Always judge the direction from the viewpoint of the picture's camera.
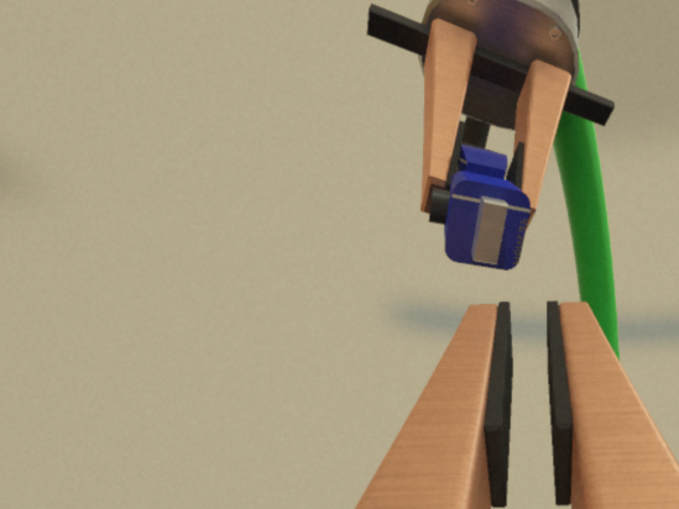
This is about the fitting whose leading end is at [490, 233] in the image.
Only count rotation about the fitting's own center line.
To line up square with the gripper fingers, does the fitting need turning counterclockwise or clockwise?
Clockwise
